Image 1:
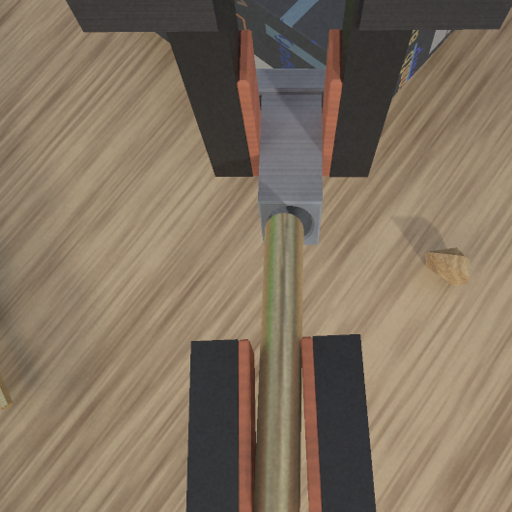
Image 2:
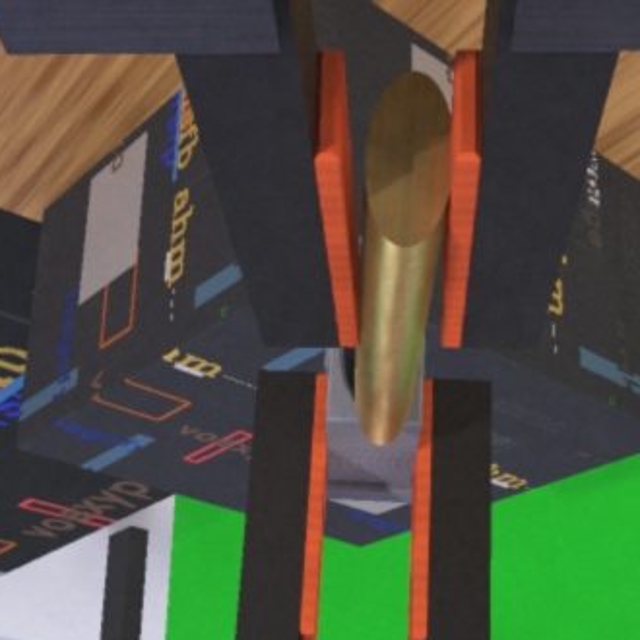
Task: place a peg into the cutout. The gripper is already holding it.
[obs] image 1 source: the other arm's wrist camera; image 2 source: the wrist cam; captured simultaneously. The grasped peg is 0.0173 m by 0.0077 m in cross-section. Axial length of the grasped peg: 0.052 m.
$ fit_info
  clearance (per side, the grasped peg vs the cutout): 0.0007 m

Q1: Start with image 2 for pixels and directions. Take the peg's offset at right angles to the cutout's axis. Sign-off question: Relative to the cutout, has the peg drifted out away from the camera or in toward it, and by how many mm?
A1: In toward the camera, 7.2 mm
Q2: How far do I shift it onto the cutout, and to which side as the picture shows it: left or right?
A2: 1.4 mm to the left
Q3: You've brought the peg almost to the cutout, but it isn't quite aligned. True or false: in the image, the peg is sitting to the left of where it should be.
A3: False
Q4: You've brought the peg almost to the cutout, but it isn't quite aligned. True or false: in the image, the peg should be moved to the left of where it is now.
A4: True
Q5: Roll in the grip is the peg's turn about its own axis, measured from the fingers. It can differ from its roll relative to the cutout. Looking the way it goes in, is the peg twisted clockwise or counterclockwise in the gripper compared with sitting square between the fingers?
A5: It's twisted clockwise in the gripper.
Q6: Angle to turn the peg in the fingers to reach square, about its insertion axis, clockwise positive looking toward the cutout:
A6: -3°
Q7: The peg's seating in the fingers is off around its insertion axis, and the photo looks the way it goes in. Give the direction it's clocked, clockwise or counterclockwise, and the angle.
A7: clockwise, 3°
